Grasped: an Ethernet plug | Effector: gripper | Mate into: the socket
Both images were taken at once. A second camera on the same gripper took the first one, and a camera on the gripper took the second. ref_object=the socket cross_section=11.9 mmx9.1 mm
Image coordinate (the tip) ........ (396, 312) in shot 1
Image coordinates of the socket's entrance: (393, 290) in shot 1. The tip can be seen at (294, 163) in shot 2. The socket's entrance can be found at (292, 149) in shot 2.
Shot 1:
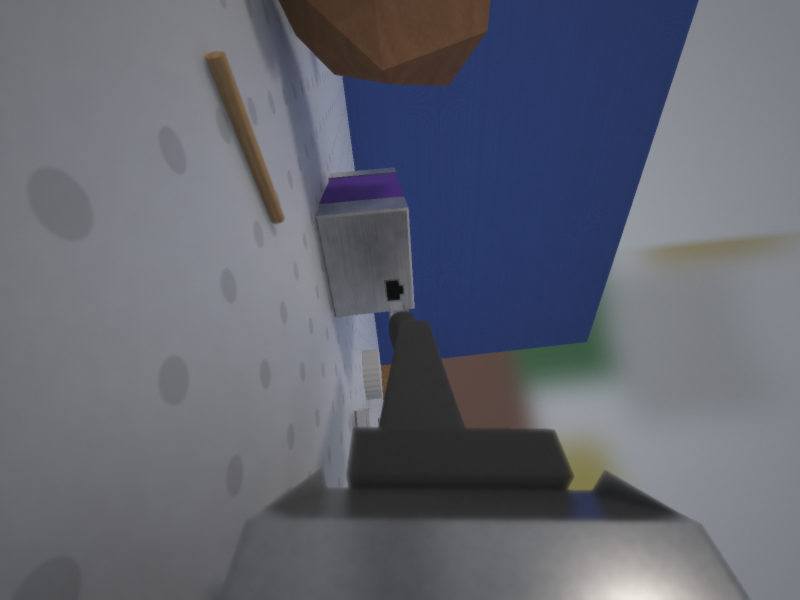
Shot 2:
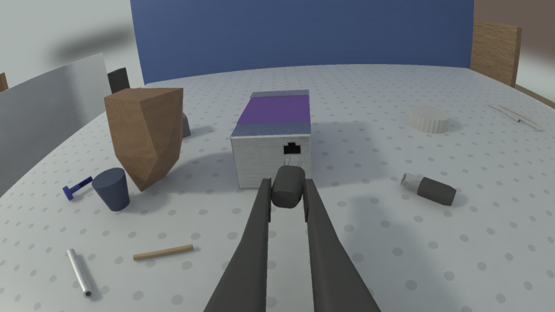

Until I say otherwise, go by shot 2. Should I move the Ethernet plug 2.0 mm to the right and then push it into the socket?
No. That move goes the wrong way. Swing the Ethernet plug's tail end 5° to the right and 6° further from the camera, pivoting on its tip. Twist it 5° anticlockwise, as seen from its tail end. Shift the Ethernet plug 2.0 mm to the left. Then slide it straight in.
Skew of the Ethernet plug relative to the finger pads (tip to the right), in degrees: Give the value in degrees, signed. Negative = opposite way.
9
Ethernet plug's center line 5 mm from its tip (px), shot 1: (397, 317)
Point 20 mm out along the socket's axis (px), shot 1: (395, 309)
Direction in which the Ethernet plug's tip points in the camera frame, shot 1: [-0.19, -0.42, 0.89]
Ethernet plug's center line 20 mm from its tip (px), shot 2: (290, 178)
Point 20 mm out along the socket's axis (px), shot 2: (291, 164)
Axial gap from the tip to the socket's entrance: 19.7 mm
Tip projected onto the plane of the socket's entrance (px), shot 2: (294, 149)
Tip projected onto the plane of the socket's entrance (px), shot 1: (393, 294)
